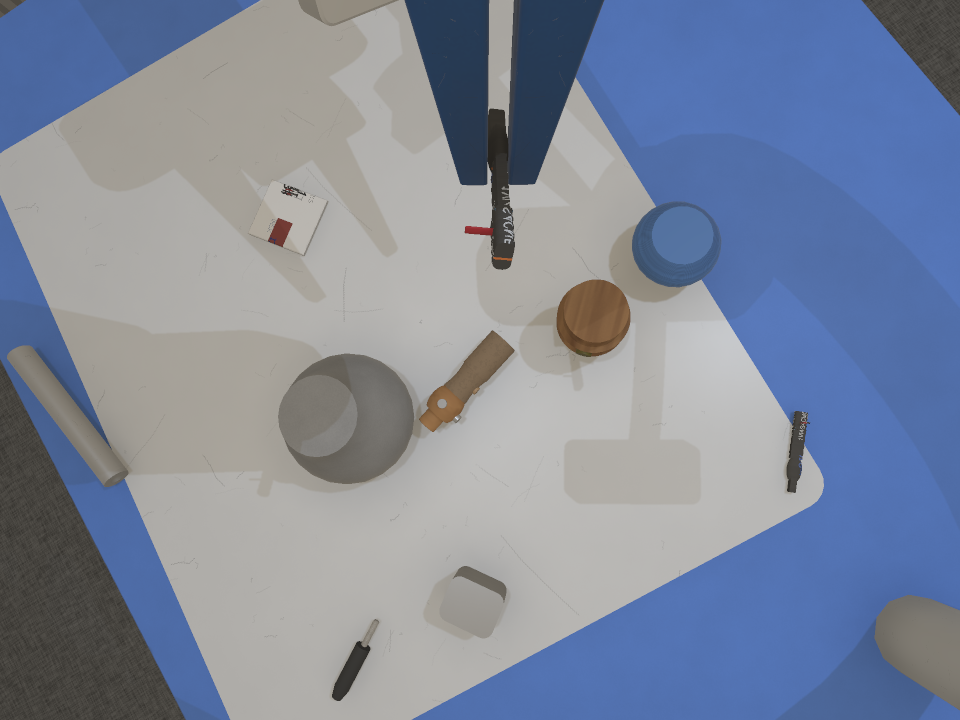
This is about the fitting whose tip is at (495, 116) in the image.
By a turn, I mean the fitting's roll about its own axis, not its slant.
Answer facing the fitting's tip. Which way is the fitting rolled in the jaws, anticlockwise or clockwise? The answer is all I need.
Anticlockwise
